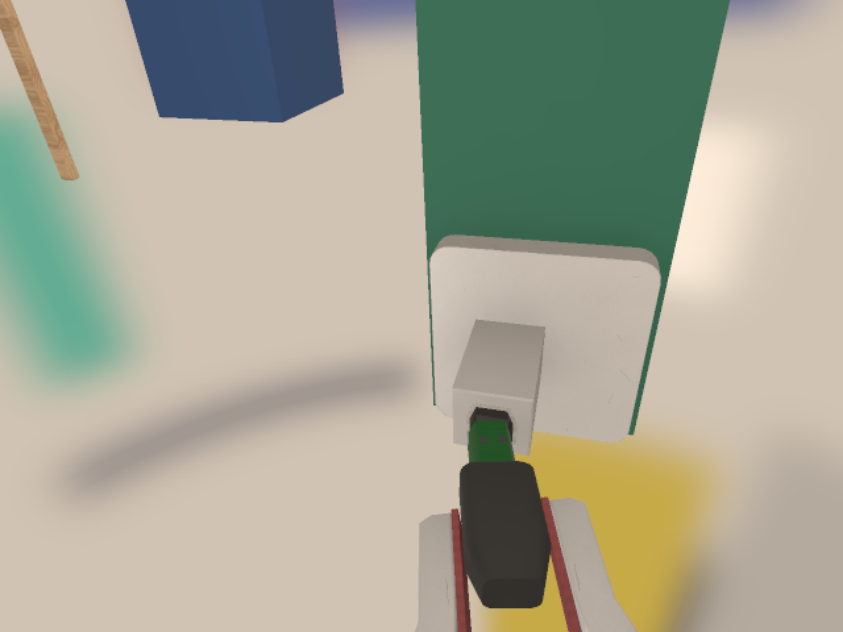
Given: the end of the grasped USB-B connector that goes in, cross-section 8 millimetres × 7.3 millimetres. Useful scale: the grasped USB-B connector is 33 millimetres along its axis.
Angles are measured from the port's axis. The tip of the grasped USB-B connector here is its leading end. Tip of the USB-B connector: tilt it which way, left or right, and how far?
15° to the right

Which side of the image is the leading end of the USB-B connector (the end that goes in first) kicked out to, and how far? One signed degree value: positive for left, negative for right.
15°

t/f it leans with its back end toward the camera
true
